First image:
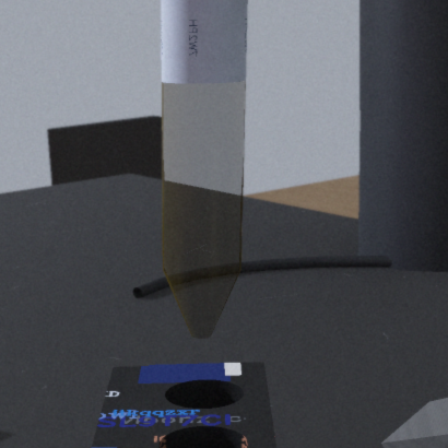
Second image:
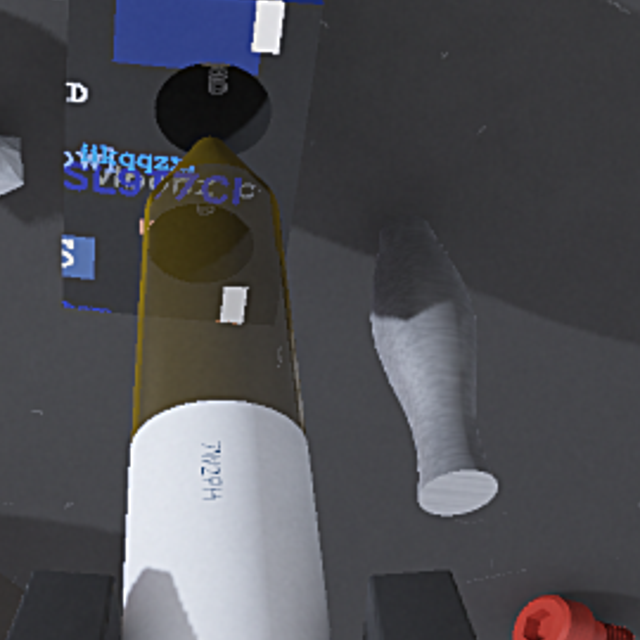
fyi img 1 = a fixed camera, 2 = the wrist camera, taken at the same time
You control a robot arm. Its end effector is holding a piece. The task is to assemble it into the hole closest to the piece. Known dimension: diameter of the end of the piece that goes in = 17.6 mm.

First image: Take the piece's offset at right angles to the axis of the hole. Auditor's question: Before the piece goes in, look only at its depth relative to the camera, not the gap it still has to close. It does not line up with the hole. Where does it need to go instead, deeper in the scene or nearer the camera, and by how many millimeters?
Nearer the camera, 2 mm
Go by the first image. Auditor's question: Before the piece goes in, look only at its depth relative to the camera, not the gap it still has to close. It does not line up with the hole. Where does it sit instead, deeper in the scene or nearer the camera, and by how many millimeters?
Deeper in the scene, 2 mm
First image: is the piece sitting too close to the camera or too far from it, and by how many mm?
too far from the camera, 2 mm
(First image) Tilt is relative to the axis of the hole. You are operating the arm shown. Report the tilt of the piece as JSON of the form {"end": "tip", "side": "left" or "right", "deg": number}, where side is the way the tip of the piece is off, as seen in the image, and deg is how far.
{"end": "tip", "side": "left", "deg": 2.3}
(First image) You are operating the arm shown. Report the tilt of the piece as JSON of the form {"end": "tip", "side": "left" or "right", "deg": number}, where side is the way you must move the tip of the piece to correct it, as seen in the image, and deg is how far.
{"end": "tip", "side": "right", "deg": 2.3}
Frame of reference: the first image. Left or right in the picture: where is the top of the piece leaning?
Right
